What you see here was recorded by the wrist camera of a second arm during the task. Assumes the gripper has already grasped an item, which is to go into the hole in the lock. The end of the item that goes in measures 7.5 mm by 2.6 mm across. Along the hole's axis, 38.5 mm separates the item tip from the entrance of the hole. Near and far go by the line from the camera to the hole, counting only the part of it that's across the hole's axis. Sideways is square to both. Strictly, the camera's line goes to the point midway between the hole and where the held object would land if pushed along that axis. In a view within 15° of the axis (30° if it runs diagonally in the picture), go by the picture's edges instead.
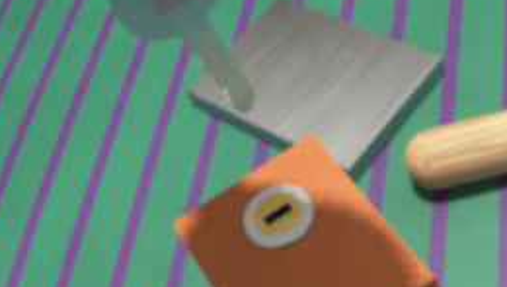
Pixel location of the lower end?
[246, 108]

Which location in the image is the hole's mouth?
[277, 214]

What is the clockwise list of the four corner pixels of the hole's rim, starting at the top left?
[262, 218], [287, 201], [293, 209], [268, 226]

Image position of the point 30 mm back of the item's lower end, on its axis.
[183, 14]

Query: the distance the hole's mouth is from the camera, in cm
25.1 cm

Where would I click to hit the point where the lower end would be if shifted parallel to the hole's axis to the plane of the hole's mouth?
[292, 205]

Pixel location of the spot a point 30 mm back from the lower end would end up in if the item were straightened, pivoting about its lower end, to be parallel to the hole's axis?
[203, 14]

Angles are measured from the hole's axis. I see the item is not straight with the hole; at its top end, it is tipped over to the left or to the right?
It is tipped to the left.

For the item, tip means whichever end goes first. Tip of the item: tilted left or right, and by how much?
Right by 7.4°

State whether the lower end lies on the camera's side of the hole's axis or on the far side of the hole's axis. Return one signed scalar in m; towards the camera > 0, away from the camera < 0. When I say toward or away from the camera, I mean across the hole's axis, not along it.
0.000

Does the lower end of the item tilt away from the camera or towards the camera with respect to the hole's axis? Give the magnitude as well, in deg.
towards, 7.0°

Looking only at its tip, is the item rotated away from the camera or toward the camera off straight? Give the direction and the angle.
Toward the camera, 7.0°
